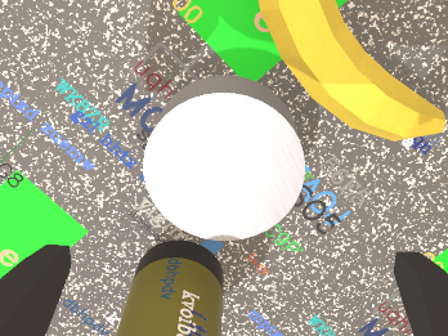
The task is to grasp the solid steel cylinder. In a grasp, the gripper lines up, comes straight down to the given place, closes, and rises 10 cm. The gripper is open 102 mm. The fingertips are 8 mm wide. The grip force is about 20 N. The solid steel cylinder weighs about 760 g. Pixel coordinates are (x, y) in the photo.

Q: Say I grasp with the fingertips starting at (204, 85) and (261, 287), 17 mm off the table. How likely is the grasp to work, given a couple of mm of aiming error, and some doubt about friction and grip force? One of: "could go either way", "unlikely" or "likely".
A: could go either way
